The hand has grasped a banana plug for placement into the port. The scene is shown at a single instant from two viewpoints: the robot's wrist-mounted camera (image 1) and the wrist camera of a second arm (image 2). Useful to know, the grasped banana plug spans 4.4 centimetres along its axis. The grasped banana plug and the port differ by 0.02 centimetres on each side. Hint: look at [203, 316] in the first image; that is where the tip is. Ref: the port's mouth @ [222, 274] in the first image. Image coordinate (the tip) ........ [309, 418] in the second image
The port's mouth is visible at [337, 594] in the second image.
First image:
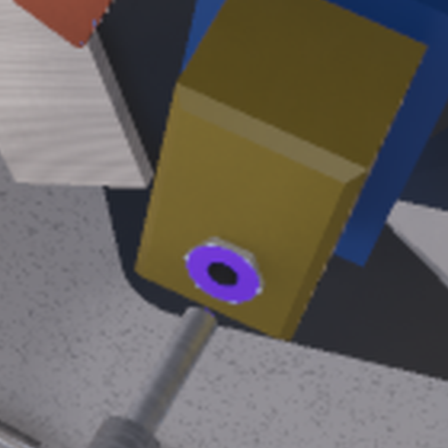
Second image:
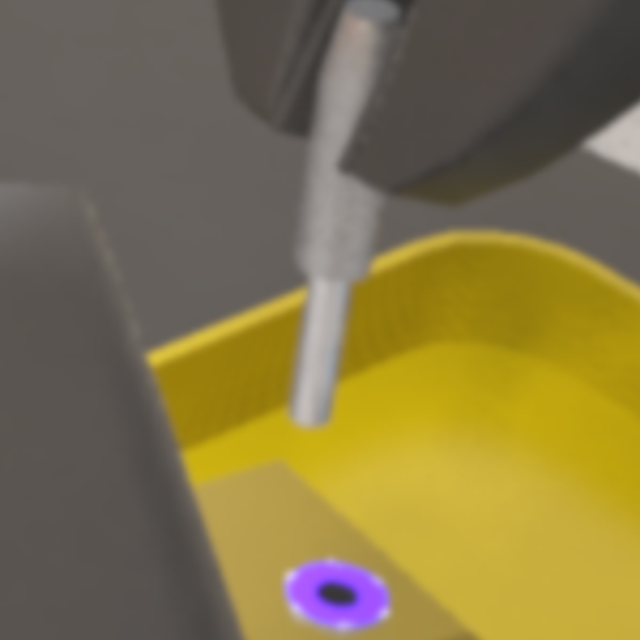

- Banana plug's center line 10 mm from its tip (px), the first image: [164, 382]
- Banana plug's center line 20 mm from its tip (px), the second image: [336, 241]
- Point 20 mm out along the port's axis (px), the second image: [372, 422]
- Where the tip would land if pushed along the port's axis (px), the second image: [287, 535]
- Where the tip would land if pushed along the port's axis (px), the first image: [249, 228]
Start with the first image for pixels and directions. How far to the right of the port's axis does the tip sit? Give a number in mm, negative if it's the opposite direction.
+0.3
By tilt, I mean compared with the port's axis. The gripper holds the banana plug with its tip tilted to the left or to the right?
The tip is tilted to the right.
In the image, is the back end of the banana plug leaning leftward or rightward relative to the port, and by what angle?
Leftward, 2.5°
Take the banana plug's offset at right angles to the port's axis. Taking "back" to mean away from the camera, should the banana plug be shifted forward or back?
back
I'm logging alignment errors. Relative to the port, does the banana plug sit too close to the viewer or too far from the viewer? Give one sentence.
It sits too close to the viewer.
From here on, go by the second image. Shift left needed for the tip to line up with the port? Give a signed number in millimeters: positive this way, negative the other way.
-5.8
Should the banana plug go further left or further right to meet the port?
right
